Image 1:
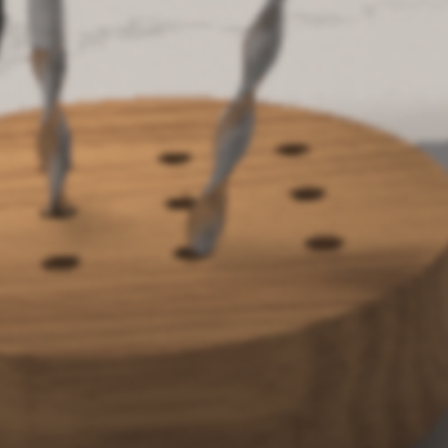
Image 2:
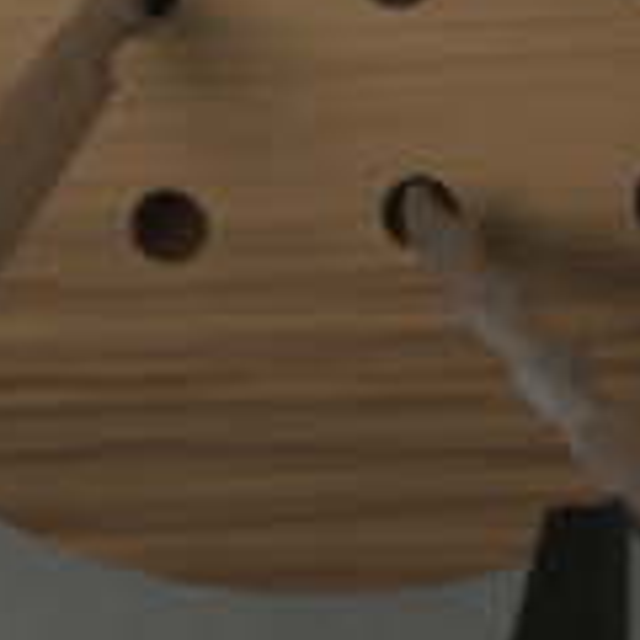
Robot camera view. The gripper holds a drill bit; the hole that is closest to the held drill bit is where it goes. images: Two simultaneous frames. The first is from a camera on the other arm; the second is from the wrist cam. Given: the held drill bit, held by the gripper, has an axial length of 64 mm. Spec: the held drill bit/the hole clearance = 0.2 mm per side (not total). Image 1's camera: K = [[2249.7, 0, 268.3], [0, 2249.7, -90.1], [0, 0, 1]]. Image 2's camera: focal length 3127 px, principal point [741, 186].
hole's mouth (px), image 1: [193, 253]
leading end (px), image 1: [197, 247]
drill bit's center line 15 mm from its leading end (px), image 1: [239, 116]
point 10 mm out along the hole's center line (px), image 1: [189, 163]
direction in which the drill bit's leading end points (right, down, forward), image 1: [-0.30, 0.93, 0.20]
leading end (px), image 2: [428, 213]
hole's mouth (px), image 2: [420, 213]
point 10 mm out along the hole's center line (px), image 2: [402, 278]
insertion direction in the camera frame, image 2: [0.00, -0.33, 0.95]
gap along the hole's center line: 0.5 mm
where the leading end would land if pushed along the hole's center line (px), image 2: [429, 209]
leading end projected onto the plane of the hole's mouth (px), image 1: [197, 251]
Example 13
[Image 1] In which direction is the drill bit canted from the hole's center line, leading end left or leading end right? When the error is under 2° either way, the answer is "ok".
left
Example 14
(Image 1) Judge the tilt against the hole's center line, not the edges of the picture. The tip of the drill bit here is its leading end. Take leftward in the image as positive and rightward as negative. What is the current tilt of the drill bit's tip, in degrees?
19°
